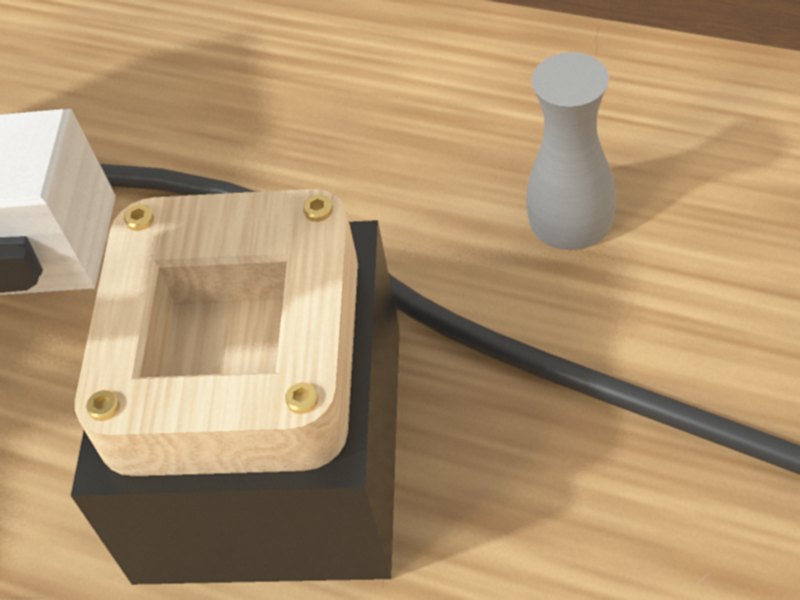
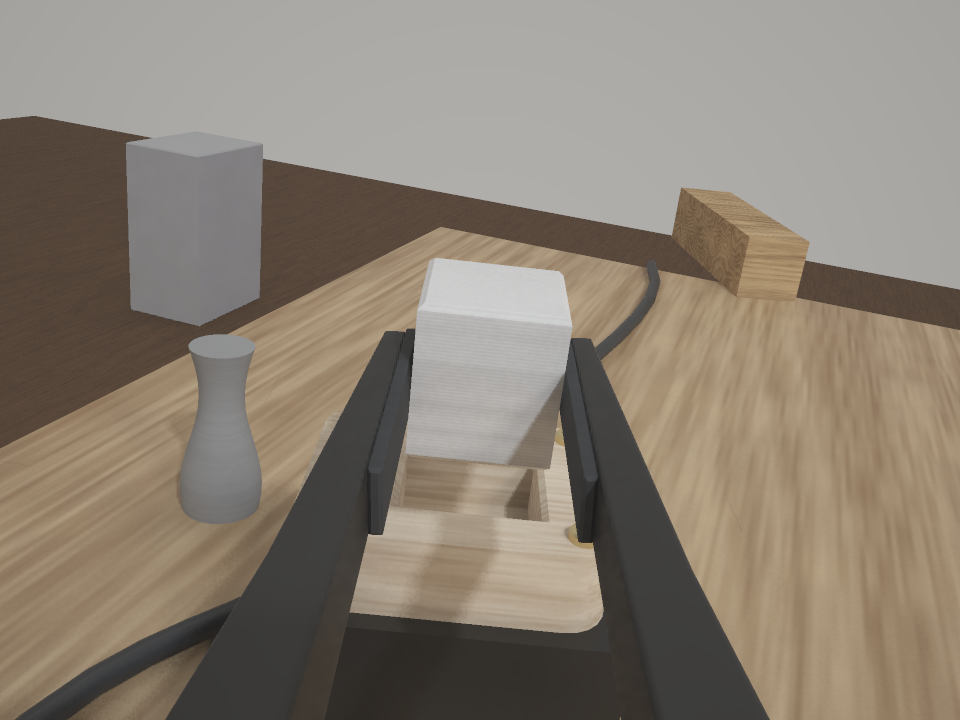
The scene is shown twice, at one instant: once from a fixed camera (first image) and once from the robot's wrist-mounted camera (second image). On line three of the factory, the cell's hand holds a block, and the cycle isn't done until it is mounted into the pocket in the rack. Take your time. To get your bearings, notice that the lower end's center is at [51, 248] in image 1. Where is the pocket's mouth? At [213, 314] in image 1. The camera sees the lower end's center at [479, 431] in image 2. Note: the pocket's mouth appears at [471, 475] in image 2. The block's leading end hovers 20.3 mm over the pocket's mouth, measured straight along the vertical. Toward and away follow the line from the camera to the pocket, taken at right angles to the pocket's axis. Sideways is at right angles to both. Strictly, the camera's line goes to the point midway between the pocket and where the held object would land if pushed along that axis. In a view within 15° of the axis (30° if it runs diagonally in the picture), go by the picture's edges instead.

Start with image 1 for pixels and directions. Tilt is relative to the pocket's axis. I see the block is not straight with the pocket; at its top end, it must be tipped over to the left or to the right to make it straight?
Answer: It must be tipped to the right.

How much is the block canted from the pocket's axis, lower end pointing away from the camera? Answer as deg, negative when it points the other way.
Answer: -1

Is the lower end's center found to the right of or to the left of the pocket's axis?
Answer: Left

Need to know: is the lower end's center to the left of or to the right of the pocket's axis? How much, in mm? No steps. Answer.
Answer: 20.4 mm left

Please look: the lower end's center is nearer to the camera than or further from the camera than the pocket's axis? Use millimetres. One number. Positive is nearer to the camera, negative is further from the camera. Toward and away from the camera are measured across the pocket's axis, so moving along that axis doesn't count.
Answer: -11.4

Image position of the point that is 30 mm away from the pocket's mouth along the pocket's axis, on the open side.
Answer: [170, 206]

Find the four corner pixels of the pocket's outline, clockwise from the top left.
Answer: [157, 264], [285, 257], [274, 368], [137, 374]

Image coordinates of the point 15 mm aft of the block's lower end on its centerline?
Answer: [16, 189]

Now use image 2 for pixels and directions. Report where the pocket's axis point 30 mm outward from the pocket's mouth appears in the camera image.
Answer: [491, 317]

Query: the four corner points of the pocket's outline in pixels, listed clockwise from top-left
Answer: [409, 437], [536, 450], [543, 518], [397, 503]

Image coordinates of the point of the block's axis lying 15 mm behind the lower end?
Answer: [490, 338]

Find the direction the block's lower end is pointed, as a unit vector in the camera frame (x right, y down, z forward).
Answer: [-0.11, 0.91, 0.41]

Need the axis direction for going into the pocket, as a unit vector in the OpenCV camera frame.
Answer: [-0.11, 0.92, 0.37]

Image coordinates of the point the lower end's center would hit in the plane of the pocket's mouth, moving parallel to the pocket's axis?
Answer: [464, 548]

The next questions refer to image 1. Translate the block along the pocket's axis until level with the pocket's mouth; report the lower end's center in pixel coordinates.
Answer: [88, 317]

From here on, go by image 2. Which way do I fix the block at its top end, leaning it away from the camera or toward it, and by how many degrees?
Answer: Away from the camera, 2°
